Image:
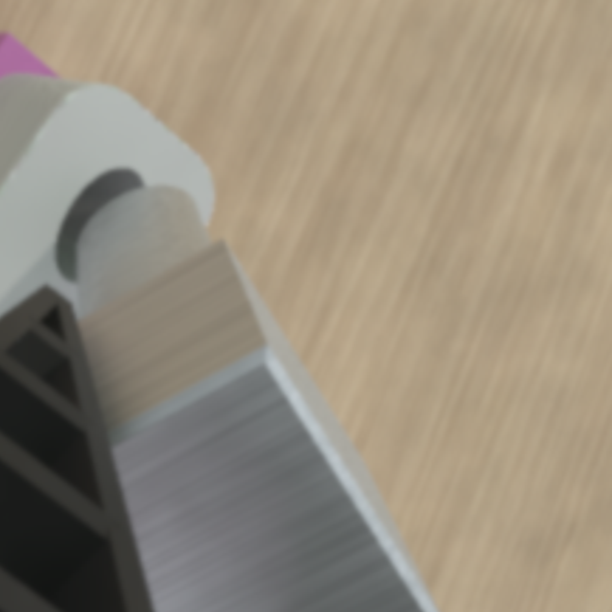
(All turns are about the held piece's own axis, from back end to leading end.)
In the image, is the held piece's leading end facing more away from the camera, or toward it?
away
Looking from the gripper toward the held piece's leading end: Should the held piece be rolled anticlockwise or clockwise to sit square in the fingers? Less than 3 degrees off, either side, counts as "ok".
anticlockwise
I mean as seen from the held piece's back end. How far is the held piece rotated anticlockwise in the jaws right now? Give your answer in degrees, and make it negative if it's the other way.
-17
